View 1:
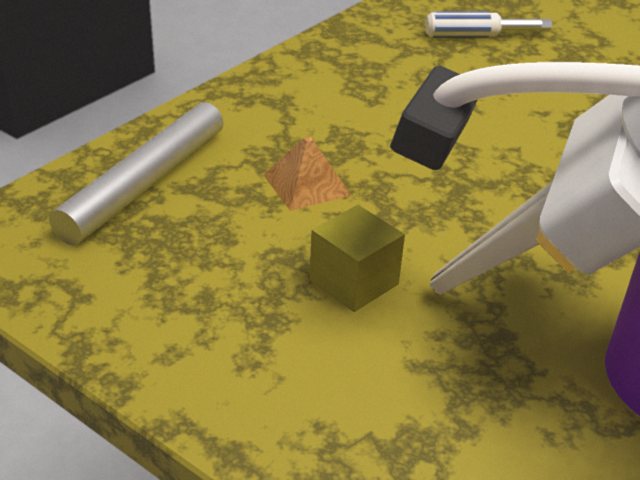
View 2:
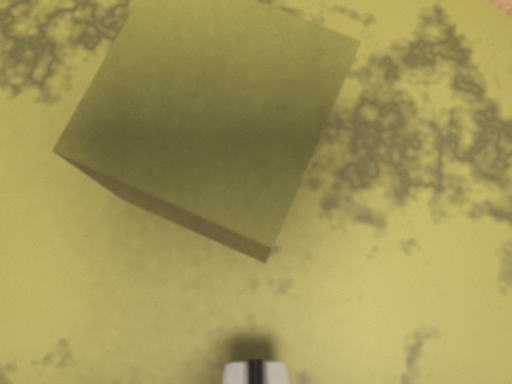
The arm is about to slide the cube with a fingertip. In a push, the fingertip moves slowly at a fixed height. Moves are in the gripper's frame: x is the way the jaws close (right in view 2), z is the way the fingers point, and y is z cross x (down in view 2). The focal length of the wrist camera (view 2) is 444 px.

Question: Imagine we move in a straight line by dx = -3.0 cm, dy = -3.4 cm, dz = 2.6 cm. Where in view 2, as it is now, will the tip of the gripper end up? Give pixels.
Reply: [115, 170]

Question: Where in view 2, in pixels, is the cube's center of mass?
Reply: [220, 134]

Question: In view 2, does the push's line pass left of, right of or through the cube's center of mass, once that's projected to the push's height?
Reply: Left of it

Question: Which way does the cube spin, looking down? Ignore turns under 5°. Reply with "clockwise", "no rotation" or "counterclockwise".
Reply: clockwise
